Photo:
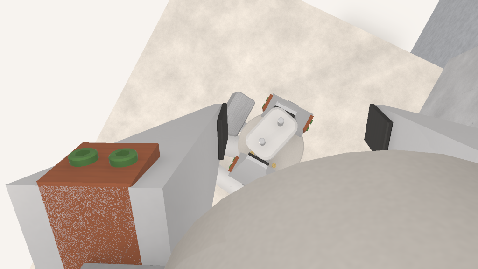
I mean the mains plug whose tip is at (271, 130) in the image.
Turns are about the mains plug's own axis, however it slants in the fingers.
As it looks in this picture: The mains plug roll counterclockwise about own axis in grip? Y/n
no
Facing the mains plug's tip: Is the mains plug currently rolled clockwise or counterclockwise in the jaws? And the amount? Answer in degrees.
14 degrees clockwise
